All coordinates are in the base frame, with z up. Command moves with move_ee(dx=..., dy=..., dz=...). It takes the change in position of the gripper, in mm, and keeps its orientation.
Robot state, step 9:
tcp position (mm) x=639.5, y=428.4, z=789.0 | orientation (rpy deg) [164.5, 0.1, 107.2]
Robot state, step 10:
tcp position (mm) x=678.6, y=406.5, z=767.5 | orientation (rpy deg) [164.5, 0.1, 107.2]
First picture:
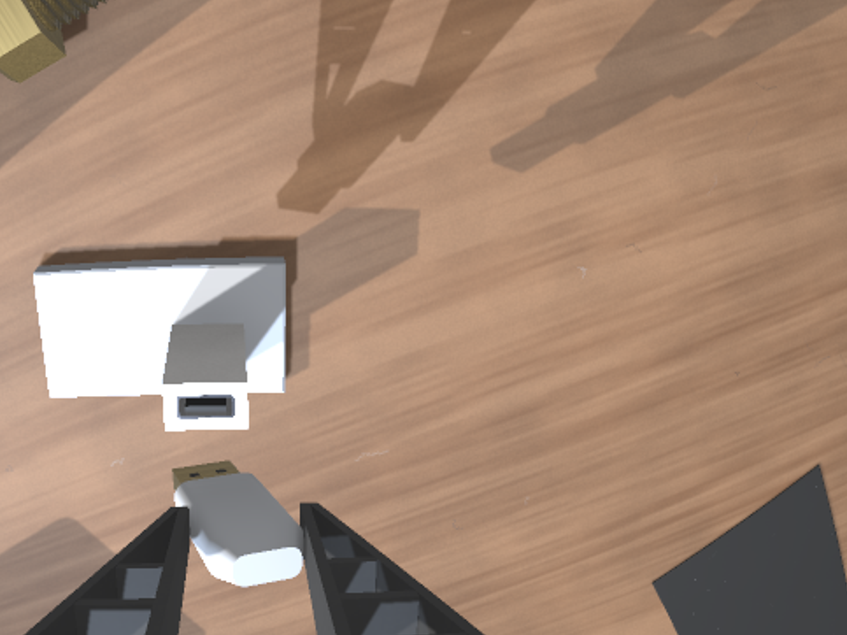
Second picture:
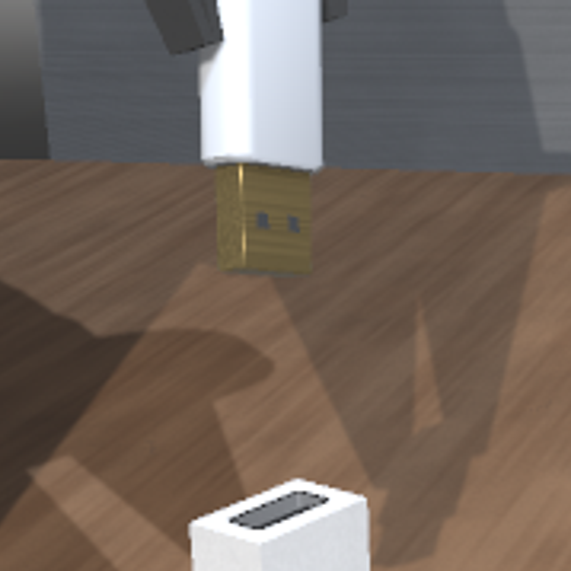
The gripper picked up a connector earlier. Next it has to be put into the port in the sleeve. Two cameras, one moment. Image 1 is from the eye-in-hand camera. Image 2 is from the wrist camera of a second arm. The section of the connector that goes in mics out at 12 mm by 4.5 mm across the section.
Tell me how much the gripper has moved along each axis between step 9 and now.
x=39.1, y=-21.9, z=-21.5
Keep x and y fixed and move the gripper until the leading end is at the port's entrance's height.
move_ee(dx=0.0, dy=0.0, dz=-29.9)
